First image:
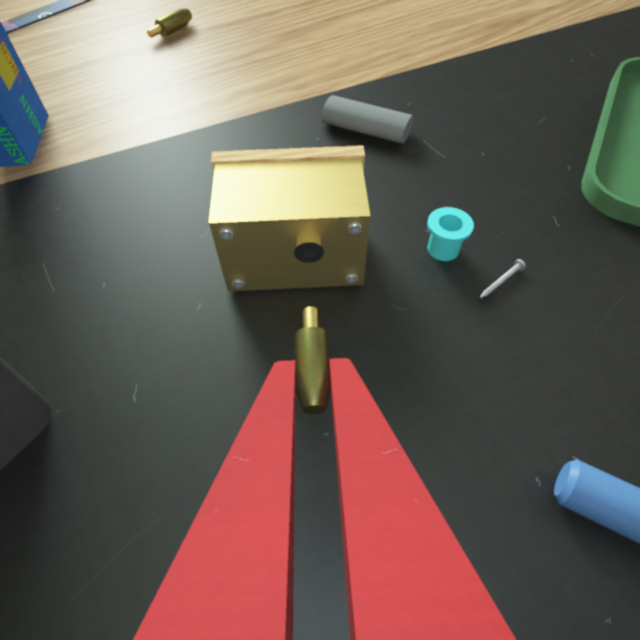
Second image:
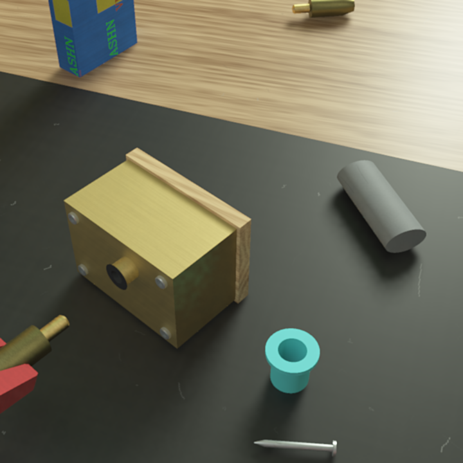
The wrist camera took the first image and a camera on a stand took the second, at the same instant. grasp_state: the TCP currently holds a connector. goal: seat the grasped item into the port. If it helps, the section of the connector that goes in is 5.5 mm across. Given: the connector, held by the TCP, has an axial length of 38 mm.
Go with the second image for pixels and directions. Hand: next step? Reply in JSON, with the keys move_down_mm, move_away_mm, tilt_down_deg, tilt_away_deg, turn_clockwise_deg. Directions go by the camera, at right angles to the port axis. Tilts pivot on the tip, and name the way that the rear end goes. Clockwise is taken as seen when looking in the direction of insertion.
{"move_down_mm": -1.5, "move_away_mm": -3.1, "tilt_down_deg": 0, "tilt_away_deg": -2, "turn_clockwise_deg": 0}
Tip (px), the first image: [310, 309]
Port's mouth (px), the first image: [309, 252]
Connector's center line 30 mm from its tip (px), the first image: [313, 385]
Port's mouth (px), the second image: [116, 277]
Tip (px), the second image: [65, 320]
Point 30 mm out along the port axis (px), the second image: [52, 323]
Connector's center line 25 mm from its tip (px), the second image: [8, 363]
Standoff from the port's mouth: 24.5 mm
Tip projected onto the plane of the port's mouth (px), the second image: [116, 282]
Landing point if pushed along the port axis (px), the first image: [307, 258]
